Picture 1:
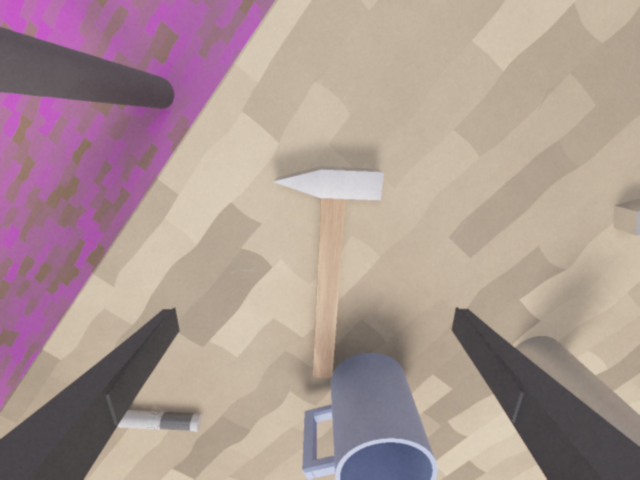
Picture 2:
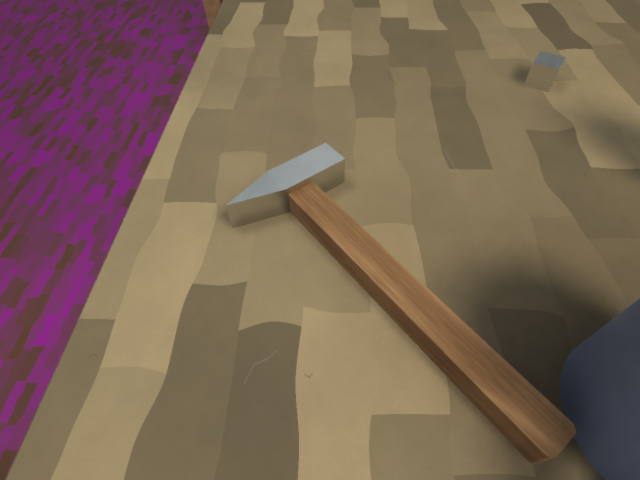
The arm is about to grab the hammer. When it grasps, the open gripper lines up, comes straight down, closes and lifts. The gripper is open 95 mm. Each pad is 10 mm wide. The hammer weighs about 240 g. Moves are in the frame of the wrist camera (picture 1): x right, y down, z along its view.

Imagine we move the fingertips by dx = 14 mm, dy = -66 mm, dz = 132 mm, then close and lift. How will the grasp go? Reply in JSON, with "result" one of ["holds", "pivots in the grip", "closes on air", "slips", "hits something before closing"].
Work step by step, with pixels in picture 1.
Open fingertips: (274, 189) and (397, 189)
Their height above the table: 10 mm
Way in: clear.
The fingers overlap it by 11 mm from their tips.
Width at the pads: 52 mm
Once gripped, the pads press on it about 10° from head-on.
Weight: about 240 g
Center of mass: (336, 198), 6 mm horizontally from the middle of where it's gripped
The pads can hold that.
Answer: {"result": "holds"}

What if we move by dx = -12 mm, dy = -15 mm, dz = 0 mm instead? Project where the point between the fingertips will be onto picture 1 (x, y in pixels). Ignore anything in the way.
(280, 274)

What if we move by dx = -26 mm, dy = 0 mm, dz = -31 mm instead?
(209, 351)
